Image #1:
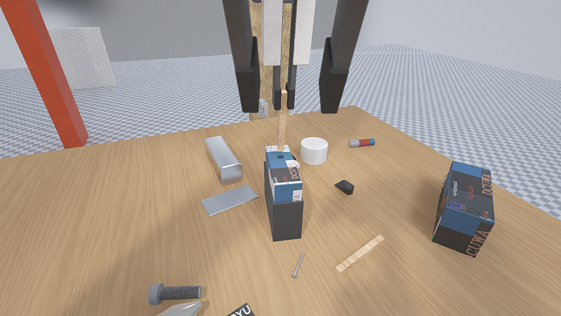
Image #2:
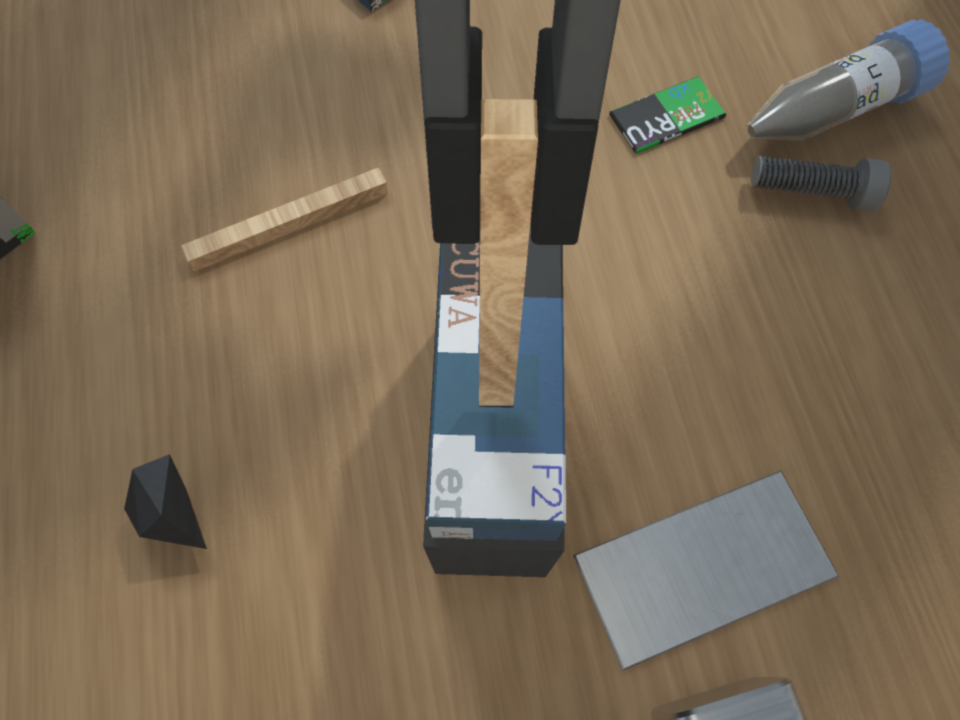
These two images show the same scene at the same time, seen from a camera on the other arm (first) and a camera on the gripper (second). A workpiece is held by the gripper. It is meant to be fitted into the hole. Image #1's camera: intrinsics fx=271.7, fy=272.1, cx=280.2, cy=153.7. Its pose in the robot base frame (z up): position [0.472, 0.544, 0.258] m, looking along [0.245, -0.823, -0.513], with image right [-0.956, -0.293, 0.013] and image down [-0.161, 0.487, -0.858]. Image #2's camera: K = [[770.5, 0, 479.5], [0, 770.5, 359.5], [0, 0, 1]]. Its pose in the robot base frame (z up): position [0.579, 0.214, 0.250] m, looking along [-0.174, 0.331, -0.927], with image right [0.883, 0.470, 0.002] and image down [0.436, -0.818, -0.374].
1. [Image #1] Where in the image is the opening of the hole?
(280, 156)
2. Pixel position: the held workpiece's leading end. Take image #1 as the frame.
(280, 149)
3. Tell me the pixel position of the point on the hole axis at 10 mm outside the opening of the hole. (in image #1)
(280, 149)
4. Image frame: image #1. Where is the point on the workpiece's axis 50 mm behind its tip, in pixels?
(282, 114)
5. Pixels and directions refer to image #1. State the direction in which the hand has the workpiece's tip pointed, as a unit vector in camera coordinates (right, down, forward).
[-0.04, 0.78, 0.63]
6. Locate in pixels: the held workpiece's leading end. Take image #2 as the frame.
(496, 391)
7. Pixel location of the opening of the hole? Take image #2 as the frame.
(496, 390)
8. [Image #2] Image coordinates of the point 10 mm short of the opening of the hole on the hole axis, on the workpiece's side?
(497, 375)
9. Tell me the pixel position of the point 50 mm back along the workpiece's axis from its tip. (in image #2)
(503, 248)
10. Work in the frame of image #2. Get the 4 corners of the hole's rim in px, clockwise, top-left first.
(480, 374), (513, 375), (513, 407), (479, 406)
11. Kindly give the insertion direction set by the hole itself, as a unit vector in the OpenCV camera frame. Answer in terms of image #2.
[0.00, 0.37, 0.93]
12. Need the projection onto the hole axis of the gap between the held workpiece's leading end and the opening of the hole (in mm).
8.2 mm
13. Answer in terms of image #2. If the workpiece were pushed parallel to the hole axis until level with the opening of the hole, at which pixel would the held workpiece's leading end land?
(495, 403)
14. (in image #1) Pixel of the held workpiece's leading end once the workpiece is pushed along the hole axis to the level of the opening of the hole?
(280, 155)
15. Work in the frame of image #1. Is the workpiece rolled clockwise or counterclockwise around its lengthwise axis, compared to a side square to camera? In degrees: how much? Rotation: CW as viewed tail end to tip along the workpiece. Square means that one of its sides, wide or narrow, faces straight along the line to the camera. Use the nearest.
Unclear from this view: probably between 2 deg counterclockwise and 76 deg counterclockwise. A closer look or another angle would help.
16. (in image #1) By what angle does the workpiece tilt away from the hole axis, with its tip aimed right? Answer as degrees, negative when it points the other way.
-1
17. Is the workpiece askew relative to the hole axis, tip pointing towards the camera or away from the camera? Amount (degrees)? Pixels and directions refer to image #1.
Away, 8 deg
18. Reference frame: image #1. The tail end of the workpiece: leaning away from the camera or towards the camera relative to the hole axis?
Towards
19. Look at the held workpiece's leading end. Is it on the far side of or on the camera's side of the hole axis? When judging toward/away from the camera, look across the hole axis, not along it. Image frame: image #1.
Far side
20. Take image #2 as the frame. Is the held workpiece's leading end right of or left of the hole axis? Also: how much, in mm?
Left, 0.1 mm
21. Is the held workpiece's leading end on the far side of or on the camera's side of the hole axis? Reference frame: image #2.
Camera's side
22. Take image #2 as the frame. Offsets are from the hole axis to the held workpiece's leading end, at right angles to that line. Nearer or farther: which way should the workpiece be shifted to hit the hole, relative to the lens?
Farther
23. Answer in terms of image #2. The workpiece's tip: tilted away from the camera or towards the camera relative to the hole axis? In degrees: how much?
Towards, 8 deg
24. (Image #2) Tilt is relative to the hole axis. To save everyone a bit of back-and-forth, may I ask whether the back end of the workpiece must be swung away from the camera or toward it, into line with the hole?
Toward
